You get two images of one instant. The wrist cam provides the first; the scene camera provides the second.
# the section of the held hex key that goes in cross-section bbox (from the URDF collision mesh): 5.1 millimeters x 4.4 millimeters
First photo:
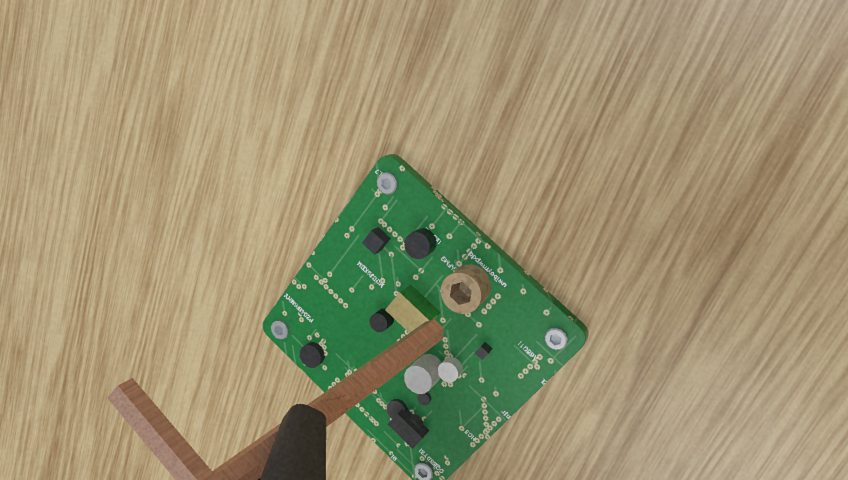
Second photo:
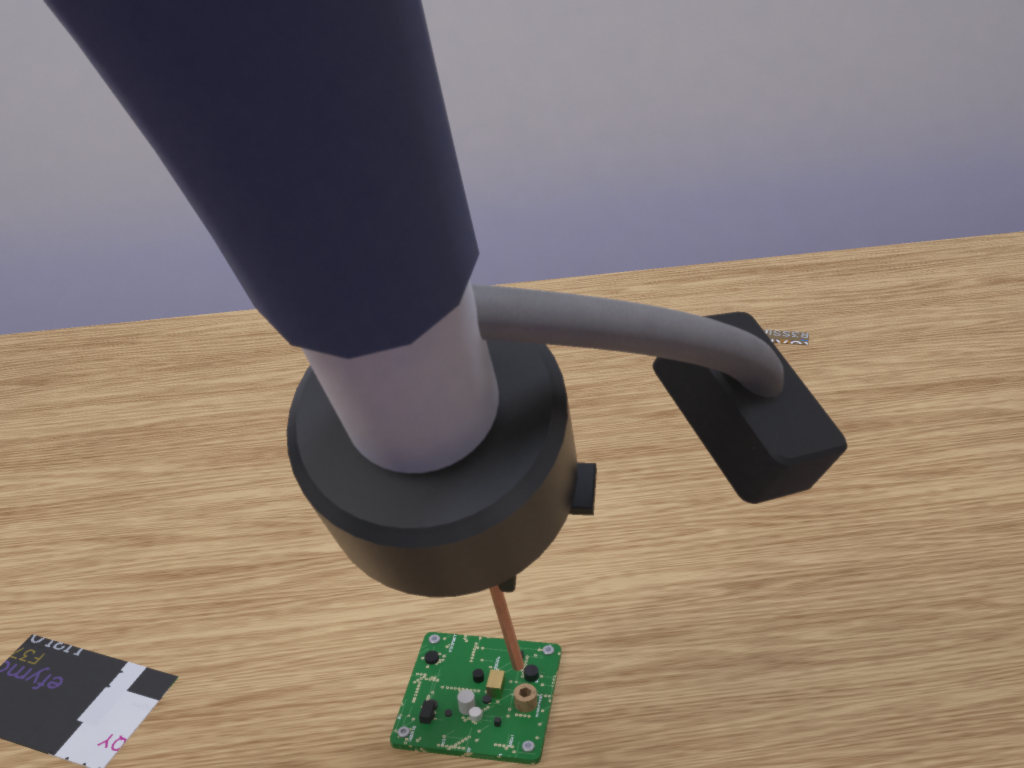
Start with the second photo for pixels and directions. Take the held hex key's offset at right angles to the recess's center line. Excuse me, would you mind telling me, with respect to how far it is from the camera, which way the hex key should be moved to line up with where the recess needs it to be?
Farther from the camera
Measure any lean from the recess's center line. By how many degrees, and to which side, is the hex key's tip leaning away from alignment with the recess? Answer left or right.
9 degrees, right
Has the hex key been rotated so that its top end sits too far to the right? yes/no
no
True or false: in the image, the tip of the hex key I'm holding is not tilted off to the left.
True
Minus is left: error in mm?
-2 mm
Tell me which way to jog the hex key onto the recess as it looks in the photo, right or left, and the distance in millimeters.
Right, 2 millimeters
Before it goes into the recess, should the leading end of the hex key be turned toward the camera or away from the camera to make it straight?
away
